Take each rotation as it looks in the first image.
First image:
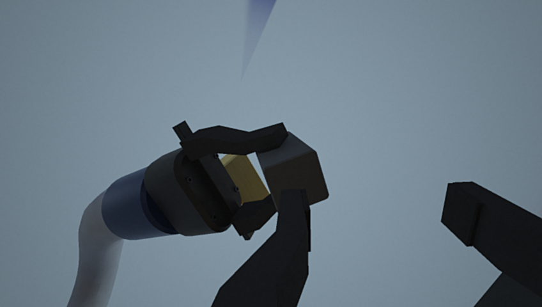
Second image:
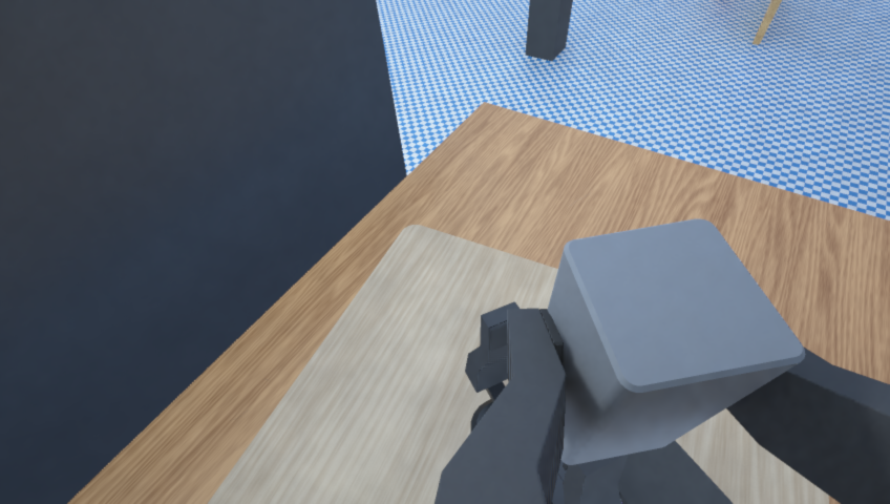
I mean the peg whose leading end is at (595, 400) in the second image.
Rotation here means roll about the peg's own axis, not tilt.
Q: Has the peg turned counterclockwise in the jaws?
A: no
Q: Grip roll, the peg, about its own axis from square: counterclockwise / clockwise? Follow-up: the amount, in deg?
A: clockwise, 8 deg
